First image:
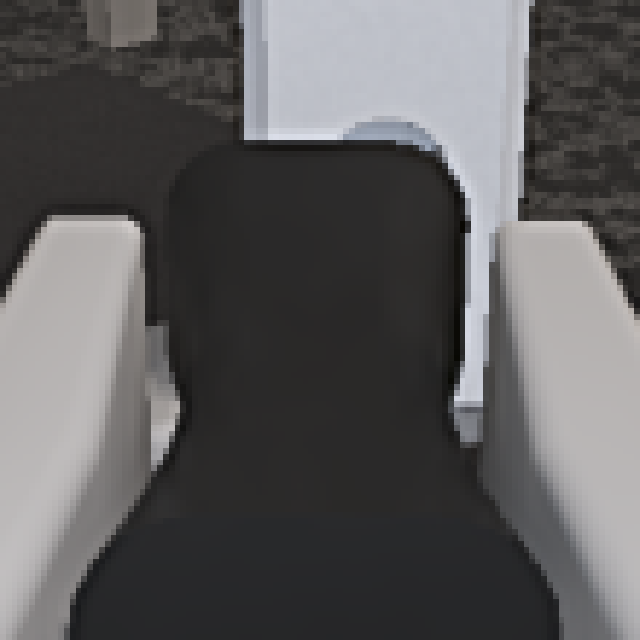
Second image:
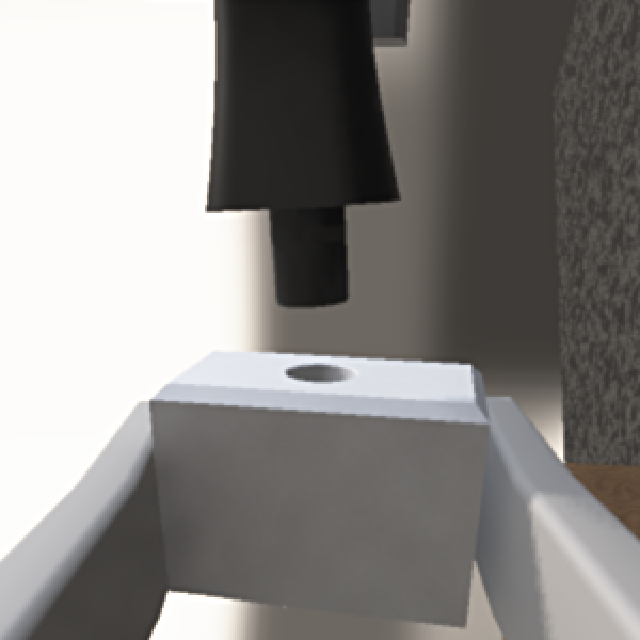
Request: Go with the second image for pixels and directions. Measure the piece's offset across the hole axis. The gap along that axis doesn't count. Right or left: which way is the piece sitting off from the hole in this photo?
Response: left

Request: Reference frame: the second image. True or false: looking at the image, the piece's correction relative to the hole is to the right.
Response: True

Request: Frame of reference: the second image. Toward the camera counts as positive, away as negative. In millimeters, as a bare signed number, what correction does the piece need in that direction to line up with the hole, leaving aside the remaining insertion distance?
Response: -4.8

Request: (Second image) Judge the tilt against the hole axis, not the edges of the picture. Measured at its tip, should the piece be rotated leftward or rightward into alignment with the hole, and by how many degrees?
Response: Leftward, 4°

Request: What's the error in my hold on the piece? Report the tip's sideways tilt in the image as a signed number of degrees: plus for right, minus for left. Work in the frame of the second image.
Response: 4°

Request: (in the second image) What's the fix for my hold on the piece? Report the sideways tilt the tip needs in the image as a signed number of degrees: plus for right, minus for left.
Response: -4°
